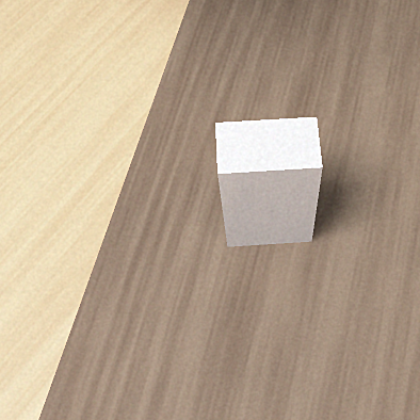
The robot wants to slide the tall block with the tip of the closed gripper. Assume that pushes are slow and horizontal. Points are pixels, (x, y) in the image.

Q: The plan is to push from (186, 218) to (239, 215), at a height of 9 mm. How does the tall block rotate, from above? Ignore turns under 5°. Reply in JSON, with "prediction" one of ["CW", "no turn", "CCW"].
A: {"prediction": "no turn"}
